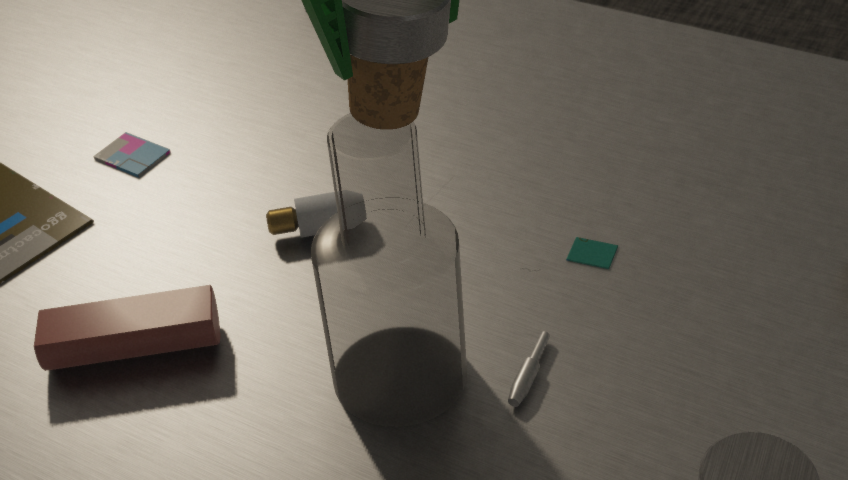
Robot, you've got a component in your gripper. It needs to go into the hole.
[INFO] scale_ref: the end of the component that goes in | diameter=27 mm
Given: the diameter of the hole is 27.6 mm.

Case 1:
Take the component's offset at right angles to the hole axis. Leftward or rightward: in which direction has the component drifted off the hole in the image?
Rightward
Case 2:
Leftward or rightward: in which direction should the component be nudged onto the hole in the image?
Leftward
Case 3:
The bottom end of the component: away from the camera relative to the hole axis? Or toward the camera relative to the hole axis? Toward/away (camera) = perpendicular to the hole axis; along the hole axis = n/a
Toward
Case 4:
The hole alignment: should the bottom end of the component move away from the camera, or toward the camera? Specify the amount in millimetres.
Away, 1.2 mm
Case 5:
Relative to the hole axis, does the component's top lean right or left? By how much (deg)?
Right, 7 deg
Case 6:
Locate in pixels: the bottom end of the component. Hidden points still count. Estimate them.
(384, 108)
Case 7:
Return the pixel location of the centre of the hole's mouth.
(371, 133)
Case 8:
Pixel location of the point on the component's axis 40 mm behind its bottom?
(389, 4)
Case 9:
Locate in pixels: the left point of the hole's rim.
(331, 137)
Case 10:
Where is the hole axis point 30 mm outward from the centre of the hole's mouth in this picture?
(362, 58)
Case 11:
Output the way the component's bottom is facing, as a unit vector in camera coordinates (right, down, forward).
[-0.07, 0.74, 0.67]
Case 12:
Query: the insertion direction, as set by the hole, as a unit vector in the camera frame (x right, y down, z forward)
[0.07, 0.74, 0.66]
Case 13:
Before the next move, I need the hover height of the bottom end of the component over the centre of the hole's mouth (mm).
10.5 mm
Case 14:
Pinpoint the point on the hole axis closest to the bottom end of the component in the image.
(368, 108)
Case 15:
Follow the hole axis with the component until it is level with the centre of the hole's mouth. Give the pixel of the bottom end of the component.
(386, 133)
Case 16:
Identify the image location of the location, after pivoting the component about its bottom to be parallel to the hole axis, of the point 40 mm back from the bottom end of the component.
(372, 3)
